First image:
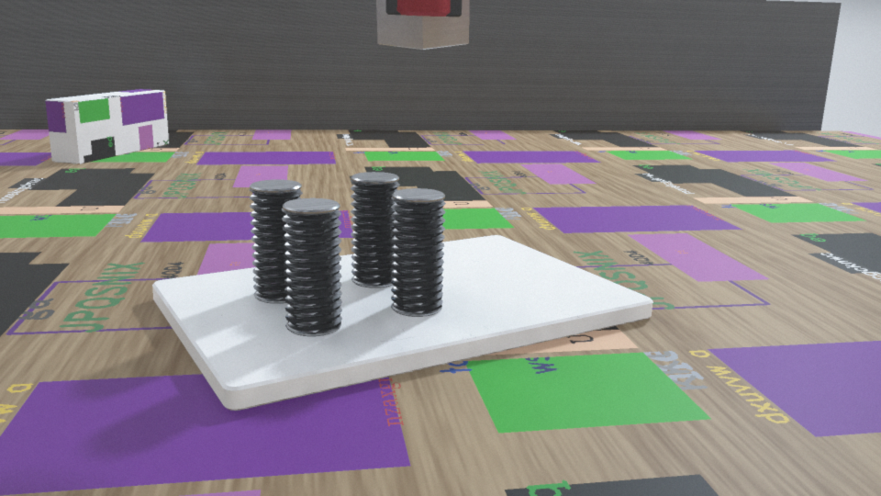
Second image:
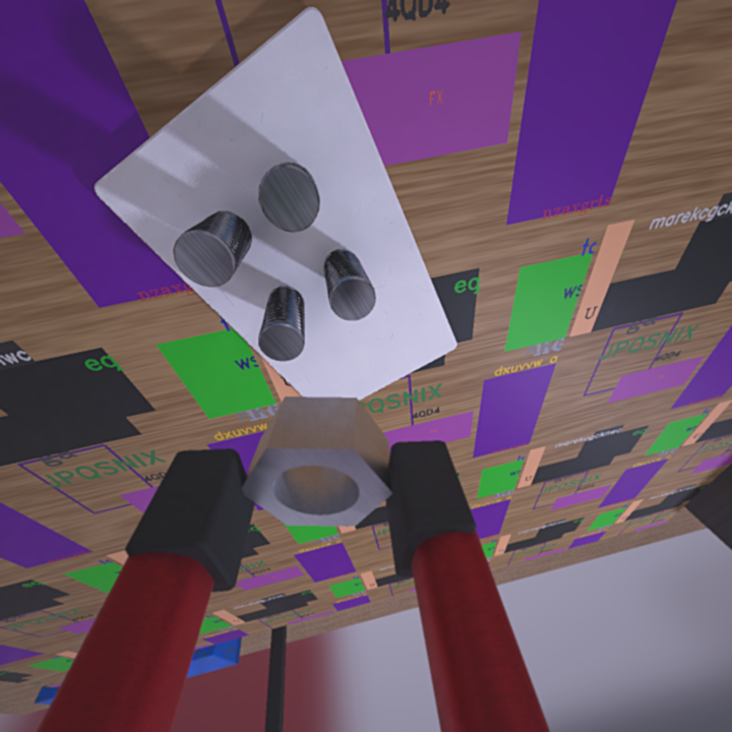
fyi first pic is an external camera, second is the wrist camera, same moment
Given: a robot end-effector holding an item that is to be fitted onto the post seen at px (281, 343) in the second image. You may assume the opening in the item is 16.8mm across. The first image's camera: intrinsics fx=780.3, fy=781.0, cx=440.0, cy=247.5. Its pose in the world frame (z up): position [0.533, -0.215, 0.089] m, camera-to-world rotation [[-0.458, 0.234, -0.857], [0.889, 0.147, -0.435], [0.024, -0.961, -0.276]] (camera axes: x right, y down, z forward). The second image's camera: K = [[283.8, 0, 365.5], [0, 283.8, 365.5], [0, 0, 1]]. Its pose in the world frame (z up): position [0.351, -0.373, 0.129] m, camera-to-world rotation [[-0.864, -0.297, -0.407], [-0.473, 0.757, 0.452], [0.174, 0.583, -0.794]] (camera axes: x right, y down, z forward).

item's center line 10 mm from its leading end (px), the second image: (318, 476)
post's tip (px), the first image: (418, 193)
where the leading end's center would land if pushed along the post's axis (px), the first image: (421, 185)
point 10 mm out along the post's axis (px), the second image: (279, 360)
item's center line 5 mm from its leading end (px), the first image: (423, 21)
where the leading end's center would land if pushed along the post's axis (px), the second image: (317, 342)

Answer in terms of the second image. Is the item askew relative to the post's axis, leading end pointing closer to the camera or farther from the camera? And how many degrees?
0°
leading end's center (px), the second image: (324, 438)

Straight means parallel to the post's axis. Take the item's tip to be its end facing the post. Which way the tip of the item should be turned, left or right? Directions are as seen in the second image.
It should be turned to the left.
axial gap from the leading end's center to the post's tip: 43 mm
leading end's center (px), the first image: (423, 39)

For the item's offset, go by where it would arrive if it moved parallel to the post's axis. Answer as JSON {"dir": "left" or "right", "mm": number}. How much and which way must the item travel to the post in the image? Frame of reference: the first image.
{"dir": "left", "mm": 1}
